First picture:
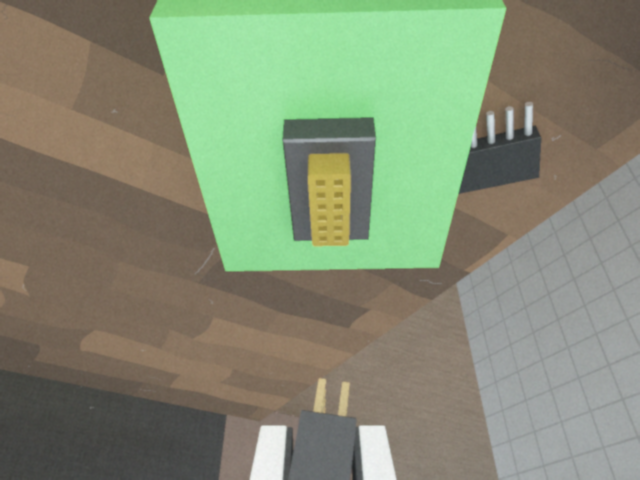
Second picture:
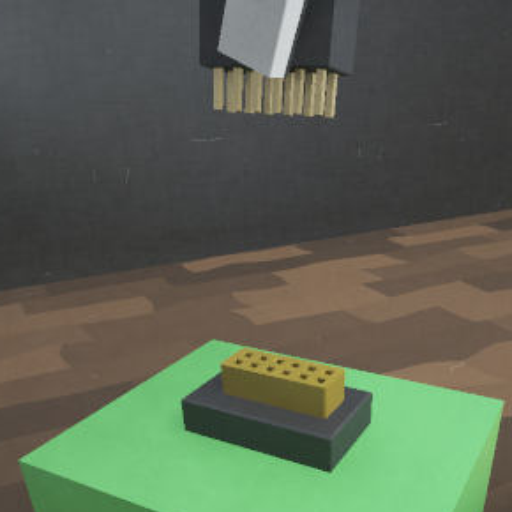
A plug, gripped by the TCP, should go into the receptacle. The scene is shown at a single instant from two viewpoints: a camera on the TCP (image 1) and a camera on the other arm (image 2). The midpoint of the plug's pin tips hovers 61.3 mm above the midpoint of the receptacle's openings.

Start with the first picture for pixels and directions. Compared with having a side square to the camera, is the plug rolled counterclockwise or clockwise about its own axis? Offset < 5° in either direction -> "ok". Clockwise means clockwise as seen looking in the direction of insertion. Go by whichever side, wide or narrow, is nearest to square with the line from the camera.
ok
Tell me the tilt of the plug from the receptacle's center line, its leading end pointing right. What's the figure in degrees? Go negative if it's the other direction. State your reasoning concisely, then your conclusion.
Leading end at (333, 406)
10 mm back along its center line: (326, 449)
If it were straight, that would be at (333, 450)
The difference has a component of 6.9 px left
At about 4.53 px/mm, that's 6.9 / 4.53 = 1.5 mm
Its back end leans asin(1.5 / 10) = 9° that way, so its leading end points right
Answer: 9
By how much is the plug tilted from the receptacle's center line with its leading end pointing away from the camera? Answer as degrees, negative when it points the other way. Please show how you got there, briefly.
If it were straight, the plug would be seen about 69° from end-on
It's seen about 68° from end-on
Its back end leans 69 - 68 = 1° towards the camera, so its leading end points away from the camera
Answer: 1
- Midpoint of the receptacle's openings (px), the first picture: (329, 213)
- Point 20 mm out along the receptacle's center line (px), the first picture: (330, 264)
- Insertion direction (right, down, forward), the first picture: [0.00, -0.77, 0.64]
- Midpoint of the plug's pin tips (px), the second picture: (272, 113)
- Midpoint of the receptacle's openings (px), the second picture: (281, 366)
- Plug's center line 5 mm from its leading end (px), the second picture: (273, 87)
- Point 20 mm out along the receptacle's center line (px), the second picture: (279, 295)
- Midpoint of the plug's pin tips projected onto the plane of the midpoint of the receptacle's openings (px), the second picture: (280, 366)
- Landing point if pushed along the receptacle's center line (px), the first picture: (329, 213)
